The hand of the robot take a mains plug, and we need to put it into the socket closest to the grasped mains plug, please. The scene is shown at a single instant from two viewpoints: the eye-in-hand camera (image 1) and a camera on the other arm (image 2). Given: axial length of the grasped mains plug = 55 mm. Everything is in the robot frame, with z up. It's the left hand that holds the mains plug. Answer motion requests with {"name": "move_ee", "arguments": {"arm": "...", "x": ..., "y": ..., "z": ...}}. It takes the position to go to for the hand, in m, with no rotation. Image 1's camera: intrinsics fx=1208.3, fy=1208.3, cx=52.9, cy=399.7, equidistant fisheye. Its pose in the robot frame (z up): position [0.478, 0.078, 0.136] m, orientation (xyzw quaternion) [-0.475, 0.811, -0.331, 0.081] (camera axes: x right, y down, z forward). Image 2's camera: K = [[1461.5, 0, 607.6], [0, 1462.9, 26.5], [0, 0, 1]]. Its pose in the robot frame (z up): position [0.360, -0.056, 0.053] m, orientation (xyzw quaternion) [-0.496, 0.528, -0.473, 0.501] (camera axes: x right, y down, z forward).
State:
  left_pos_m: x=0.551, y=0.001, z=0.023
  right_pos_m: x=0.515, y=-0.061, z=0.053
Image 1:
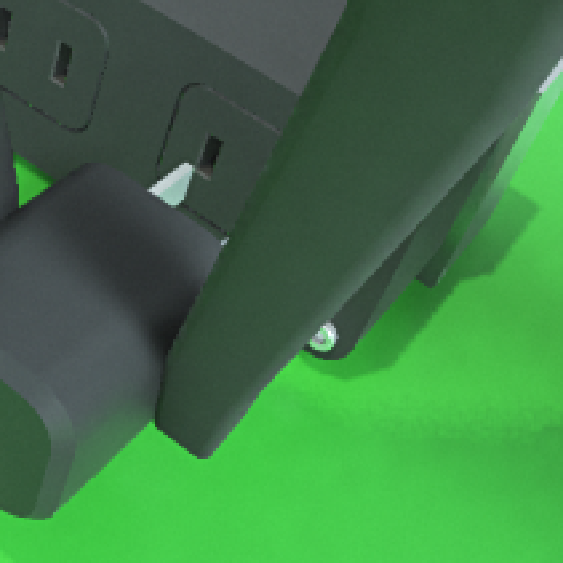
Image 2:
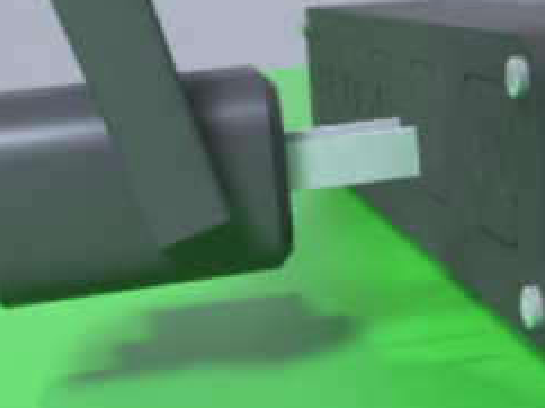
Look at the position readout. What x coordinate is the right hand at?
0.515
